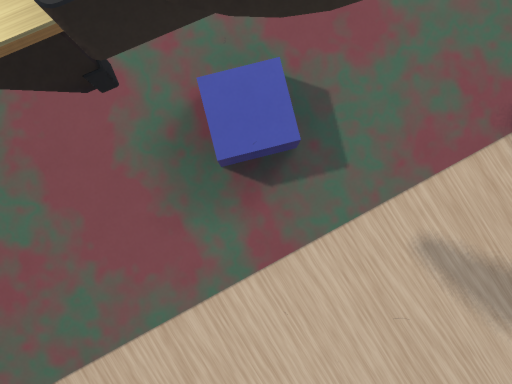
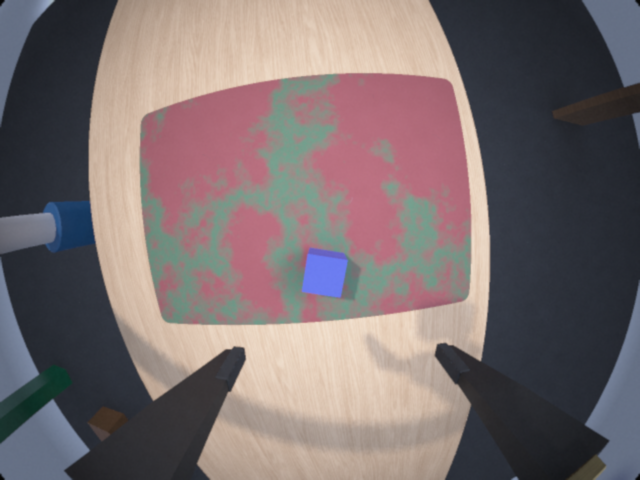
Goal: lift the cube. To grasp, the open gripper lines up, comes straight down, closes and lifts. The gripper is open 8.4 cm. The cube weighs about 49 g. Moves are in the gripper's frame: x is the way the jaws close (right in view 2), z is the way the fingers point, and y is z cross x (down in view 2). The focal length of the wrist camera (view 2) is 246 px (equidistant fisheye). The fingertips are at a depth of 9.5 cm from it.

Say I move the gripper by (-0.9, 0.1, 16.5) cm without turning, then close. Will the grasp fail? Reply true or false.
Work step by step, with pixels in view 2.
Open fingertips: (281, 266) and (360, 267)
Their height above the table: 1.0 cm
Way in: clear.
The fingers overlap it by 2.8 cm from their tips.
Width at the pads: 3.8 cm
Once gripped, the pads press on it about 10° from head-on.
Weight: about 49 g
Center of mass: (324, 271), 0.3 cm horizontally from the middle of where it's gripped
The pads can hold that.
Answer: false
